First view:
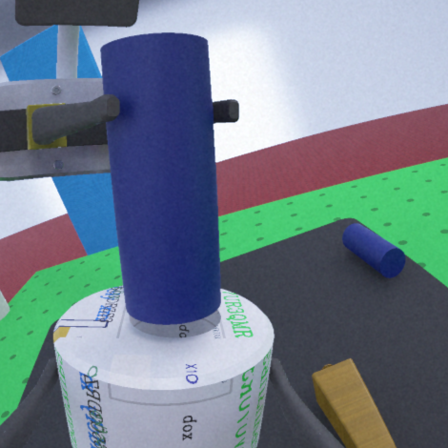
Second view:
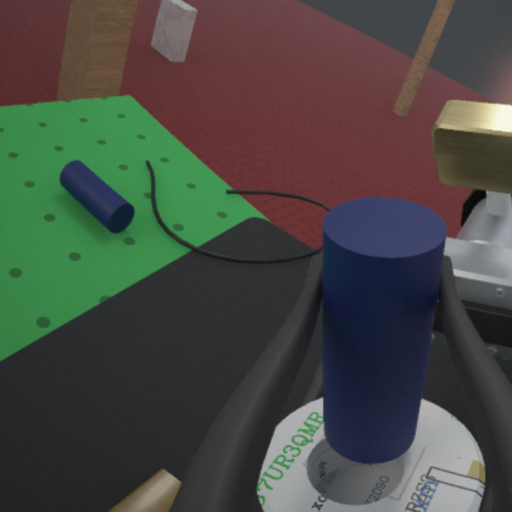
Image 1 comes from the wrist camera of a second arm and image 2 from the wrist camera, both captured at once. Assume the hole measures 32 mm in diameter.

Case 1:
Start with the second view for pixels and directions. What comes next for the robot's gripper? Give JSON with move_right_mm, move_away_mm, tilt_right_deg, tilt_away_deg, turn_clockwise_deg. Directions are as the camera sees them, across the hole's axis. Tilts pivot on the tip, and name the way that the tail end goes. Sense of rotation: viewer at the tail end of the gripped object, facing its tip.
{"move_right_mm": -5.3, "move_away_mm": -8.8, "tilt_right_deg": -4, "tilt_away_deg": 2, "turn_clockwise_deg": 0}
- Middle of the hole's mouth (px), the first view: (174, 315)
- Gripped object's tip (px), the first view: (173, 302)
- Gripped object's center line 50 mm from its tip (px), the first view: (161, 139)
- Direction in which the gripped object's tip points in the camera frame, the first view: [0.07, 0.93, 0.35]
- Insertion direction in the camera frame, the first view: [0.00, 0.94, 0.35]
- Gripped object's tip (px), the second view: (369, 427)
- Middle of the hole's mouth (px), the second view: (355, 465)
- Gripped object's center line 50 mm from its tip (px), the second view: (378, 312)
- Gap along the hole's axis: 9 mm
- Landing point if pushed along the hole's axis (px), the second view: (370, 444)
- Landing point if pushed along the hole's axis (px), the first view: (173, 329)

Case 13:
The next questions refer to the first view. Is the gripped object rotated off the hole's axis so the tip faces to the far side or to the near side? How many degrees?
0°
